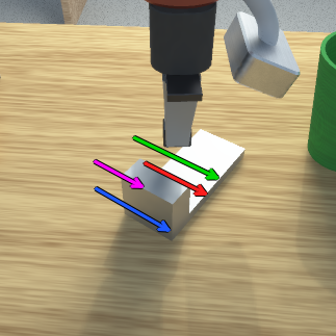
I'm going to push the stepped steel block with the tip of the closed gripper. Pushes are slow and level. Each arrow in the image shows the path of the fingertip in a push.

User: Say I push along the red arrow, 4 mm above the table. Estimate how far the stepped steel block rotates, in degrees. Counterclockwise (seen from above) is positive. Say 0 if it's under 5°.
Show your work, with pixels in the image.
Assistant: The push goes from [145, 163] to [204, 193].
In the image, it goes mostly right.
The center of mass is at [175, 185]. Projected to the push's height, it's at [175, 193].
The push's line passes above the center of mass.
Pushing right, above the center of mass, turns it clockwise.
Answer: -52
